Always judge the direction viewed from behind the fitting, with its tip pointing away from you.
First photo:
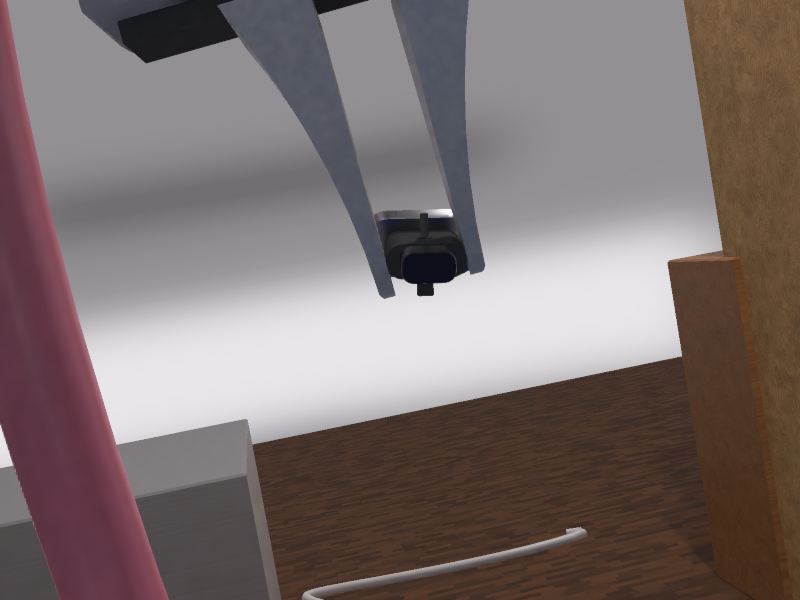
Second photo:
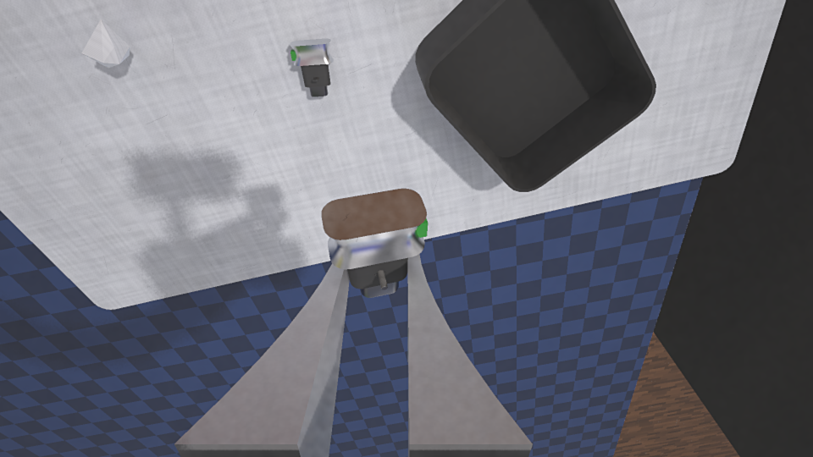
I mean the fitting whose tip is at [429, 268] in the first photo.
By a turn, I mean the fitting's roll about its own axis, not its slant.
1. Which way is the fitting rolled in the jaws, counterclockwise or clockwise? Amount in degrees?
14 deg counterclockwise

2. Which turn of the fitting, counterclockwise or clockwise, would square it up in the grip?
Clockwise
